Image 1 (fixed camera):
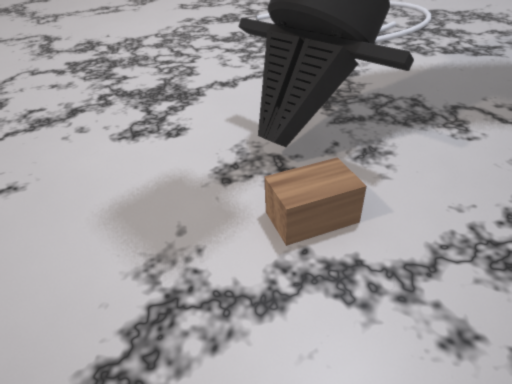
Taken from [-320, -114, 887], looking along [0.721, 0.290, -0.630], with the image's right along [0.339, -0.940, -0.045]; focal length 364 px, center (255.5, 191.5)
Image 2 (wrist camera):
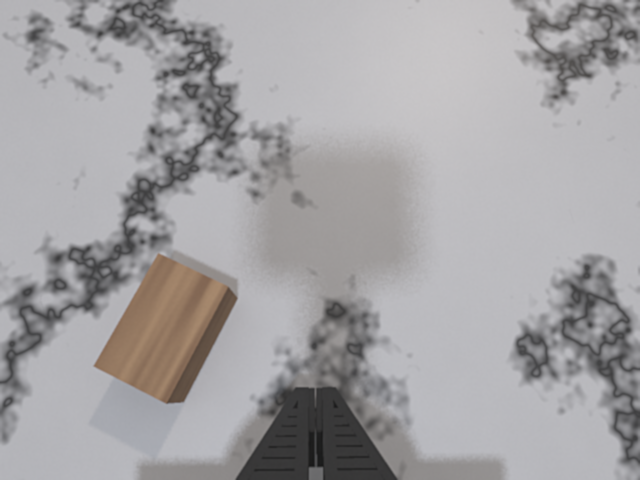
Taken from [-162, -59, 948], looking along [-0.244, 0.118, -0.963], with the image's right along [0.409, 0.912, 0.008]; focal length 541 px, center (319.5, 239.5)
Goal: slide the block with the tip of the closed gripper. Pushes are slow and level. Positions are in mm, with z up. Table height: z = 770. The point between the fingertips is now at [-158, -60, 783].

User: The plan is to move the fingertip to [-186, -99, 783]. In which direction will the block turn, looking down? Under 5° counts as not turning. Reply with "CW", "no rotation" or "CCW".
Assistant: CW

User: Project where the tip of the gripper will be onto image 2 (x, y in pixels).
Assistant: [157, 373]

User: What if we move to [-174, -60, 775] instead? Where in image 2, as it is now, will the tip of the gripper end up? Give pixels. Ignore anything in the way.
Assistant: [295, 356]

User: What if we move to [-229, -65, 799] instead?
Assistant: [203, 183]
